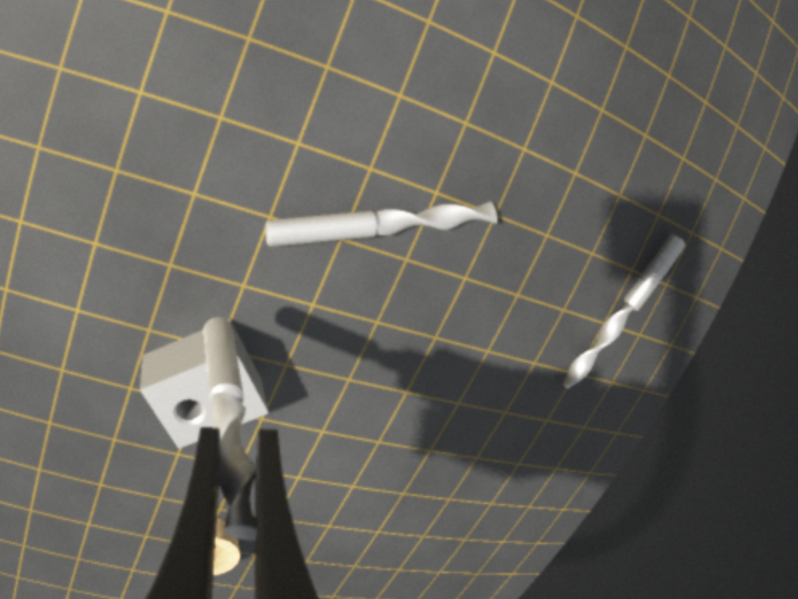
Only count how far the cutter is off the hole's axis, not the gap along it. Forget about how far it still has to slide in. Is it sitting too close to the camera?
Yes
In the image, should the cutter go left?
Yes
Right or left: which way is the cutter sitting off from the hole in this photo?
right
